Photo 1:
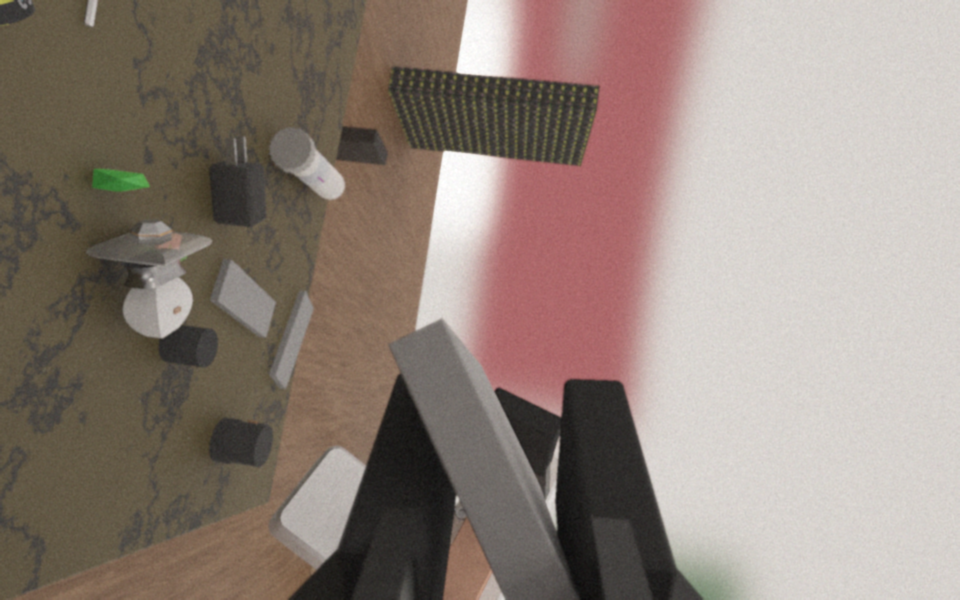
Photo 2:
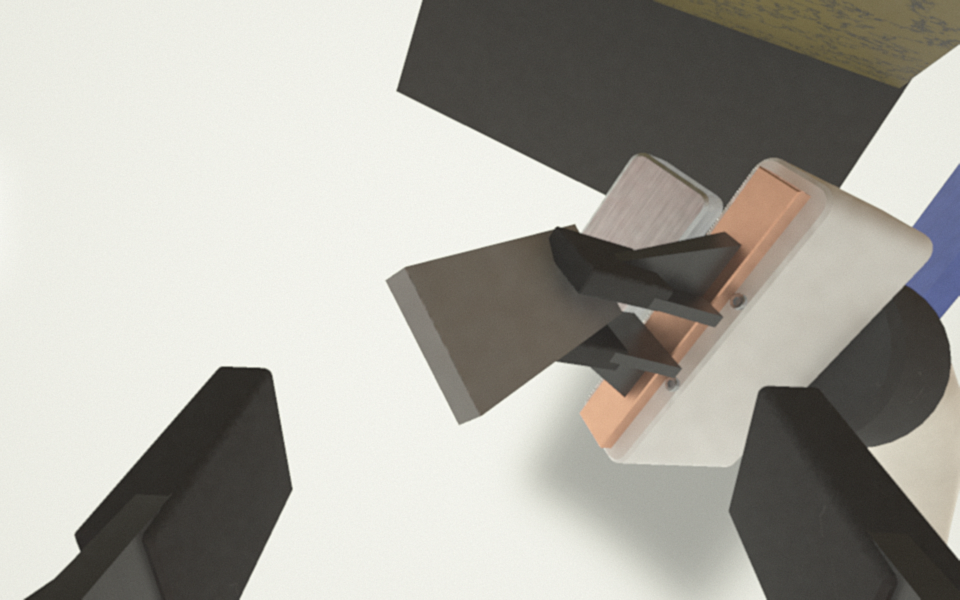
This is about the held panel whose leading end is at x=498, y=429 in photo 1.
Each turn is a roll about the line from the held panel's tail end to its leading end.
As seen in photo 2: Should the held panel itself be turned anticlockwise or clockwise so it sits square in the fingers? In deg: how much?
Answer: anticlockwise, 28°

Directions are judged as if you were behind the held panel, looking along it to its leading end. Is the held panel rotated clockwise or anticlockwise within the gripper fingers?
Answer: anticlockwise

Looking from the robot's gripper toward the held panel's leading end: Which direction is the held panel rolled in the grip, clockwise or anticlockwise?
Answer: anticlockwise
